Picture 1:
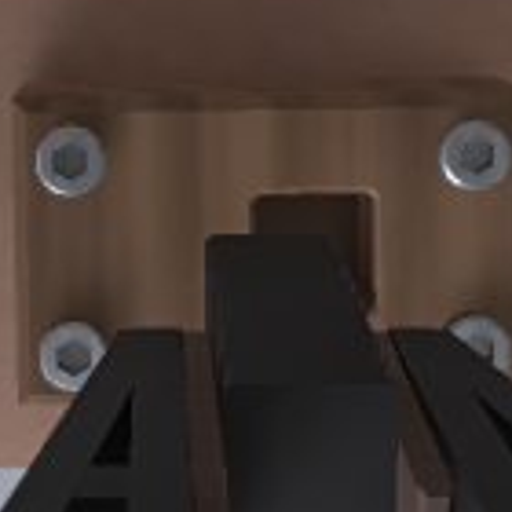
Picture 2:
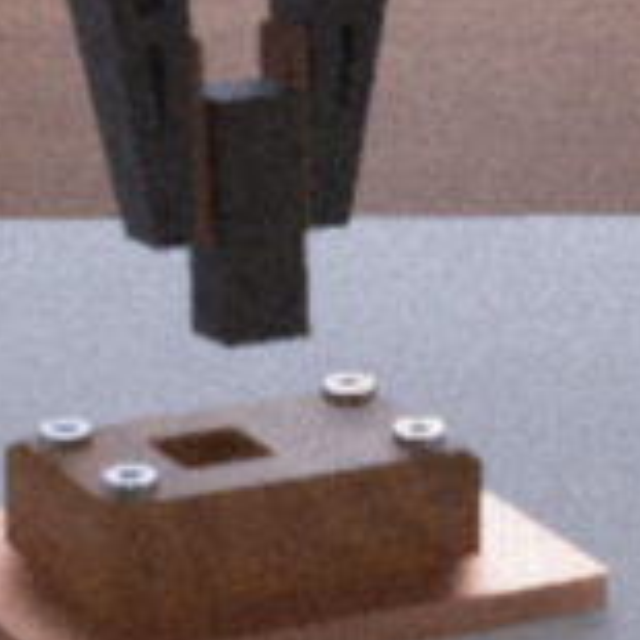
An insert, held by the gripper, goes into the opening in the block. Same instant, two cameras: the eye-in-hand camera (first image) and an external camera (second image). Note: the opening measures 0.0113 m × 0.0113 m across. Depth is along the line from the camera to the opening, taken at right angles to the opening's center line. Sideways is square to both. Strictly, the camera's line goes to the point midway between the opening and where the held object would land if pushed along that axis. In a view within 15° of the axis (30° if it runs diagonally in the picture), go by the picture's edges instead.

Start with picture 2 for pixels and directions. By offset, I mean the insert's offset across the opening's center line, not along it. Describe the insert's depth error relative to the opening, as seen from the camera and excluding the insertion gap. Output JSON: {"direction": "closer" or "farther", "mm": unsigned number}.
{"direction": "farther", "mm": 2.7}

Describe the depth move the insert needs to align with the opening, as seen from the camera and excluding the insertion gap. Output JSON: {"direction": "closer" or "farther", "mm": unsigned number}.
{"direction": "closer", "mm": 2.7}

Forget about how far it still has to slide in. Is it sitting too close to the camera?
No

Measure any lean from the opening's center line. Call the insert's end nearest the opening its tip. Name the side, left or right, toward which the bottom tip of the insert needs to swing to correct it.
left

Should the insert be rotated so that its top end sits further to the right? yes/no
yes

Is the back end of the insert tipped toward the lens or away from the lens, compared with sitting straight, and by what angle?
Away from the lens, 5°

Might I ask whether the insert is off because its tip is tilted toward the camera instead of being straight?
Yes

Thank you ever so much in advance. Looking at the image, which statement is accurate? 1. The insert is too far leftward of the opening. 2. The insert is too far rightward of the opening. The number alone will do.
2
